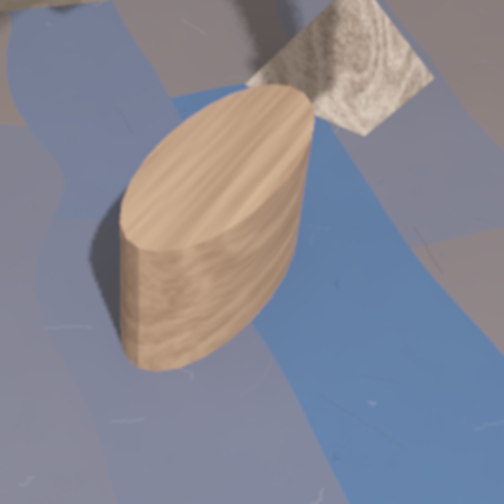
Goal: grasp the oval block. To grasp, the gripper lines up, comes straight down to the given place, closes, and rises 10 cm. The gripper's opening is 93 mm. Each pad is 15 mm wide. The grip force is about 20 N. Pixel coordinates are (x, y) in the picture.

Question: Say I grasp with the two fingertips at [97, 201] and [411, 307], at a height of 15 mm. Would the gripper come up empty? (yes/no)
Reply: no
